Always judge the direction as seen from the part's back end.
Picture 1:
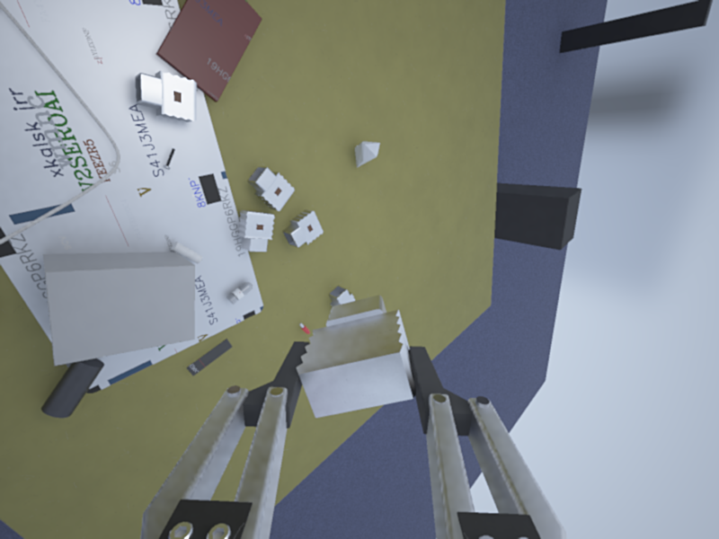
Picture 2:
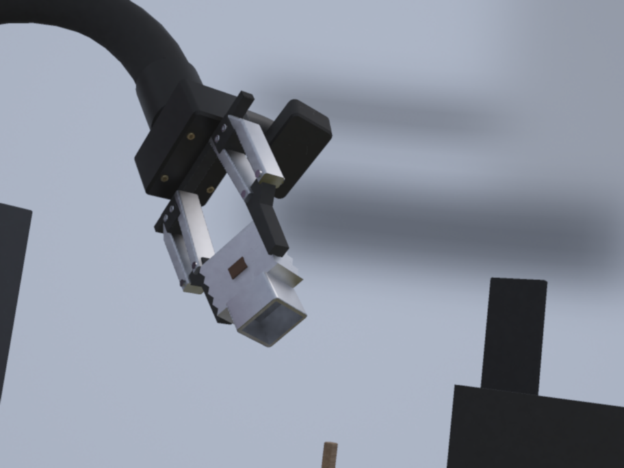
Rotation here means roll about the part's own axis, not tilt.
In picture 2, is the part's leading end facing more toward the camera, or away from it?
Toward

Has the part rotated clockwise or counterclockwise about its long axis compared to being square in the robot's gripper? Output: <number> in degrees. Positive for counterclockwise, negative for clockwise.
18

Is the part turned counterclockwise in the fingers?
Yes
